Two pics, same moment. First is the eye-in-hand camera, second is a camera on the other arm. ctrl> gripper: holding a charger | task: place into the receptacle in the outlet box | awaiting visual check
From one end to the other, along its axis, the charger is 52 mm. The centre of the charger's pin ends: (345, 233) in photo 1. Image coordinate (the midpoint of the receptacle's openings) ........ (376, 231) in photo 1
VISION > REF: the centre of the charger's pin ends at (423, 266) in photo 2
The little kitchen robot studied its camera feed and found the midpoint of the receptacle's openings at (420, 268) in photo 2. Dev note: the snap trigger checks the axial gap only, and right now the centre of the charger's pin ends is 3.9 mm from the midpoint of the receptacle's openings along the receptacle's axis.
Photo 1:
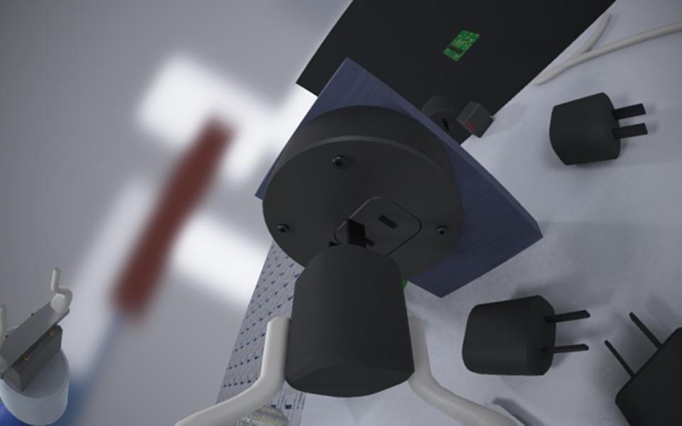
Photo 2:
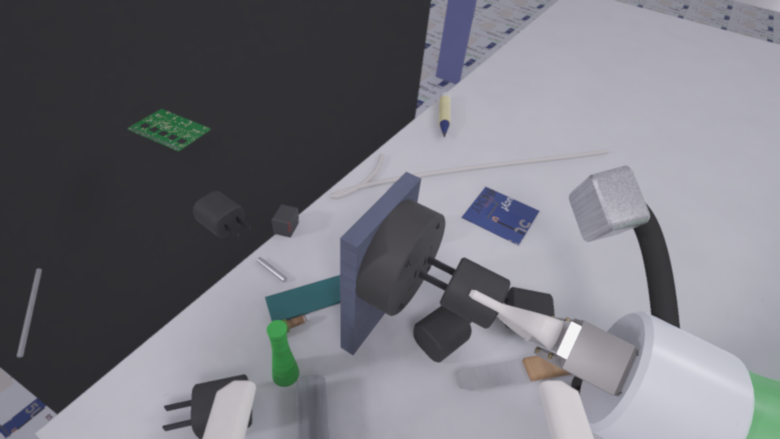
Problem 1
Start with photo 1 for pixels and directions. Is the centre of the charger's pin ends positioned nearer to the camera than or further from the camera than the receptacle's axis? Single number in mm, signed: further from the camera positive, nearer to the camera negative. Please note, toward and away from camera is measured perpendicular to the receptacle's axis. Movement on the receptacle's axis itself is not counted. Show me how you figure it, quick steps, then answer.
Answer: Photo 1: tip at (345, 233), receptacle at (376, 231)
Photo 2: tip at (423, 266), receptacle at (420, 268)
Let g be the gap along the axis, d the offset away from photo 1's camera, and s the offset to the right in photo 1
s ≈ -10.8 mm
In photo 1 it looks 1.4 mm out along the axis: 0.72 g + 0.69 d + 0.05 s = 1.4
In photo 2 it looks -2.1 mm across the axis (down is positive): 1.0 d + 0.08 s = -2.1
Solving: g = 3.9 mm, d = -1.2 mm
Answer: -1.2
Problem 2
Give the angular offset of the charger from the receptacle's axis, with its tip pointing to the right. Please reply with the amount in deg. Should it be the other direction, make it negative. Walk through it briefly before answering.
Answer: Tip at (345, 233)
50 mm back along its center line: (347, 377)
If it were straight, that would be at (320, 376)
The difference has a component of 26.9 px to the right
At about 4.01 px/mm, that's 26.9 / 4.01 = 6.7 mm
Its tail end leans asin(6.7 / 50) = 8° that way, so its tip points to the left
Answer: -8
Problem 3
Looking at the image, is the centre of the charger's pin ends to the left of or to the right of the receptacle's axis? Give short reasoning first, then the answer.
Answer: Tip at (345, 233), receptacle at (376, 231)
Gap along the axis ≈ 3.9 mm
Pushed straight in, it lands at (347, 225)
Its miss has a component of 30.1 px to the left
Scale that way ≈ 2.8 px/mm
Offset = 30.1 / 2.8 = 10.8 mm
Answer: Left
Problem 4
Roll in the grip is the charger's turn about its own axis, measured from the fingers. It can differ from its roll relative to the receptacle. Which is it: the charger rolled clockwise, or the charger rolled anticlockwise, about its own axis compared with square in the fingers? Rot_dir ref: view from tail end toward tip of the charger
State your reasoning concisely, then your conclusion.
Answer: Across its tip, its midline runs from (337, 230) to (353, 236)
Square in the fingers, that would run from (336, 233) to (354, 233)
So it's rolled about 30° clockwise
Answer: Clockwise
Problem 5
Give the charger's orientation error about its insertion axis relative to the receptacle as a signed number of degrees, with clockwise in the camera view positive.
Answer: -4°
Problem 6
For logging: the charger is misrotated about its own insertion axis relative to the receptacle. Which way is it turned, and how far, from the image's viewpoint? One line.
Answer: counterclockwise 4 degrees
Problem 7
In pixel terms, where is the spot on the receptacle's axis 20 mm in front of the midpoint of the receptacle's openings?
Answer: (373, 277)
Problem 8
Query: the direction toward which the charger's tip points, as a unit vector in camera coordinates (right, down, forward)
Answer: [0.00, -0.67, 0.74]
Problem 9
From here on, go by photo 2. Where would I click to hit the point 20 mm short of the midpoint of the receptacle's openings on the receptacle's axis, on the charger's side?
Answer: (447, 282)
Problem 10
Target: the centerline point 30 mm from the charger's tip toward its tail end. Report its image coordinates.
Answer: (466, 288)
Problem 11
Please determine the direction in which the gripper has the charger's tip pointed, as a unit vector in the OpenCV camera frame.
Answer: [-0.88, -0.44, 0.19]
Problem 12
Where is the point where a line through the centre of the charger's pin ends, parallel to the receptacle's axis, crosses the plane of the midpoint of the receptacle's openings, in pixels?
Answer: (418, 263)
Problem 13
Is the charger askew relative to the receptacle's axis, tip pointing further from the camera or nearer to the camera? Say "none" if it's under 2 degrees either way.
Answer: Nearer
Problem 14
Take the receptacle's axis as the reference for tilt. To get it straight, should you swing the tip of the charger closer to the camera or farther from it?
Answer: farther
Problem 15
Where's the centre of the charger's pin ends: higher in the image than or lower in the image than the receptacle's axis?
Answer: Higher
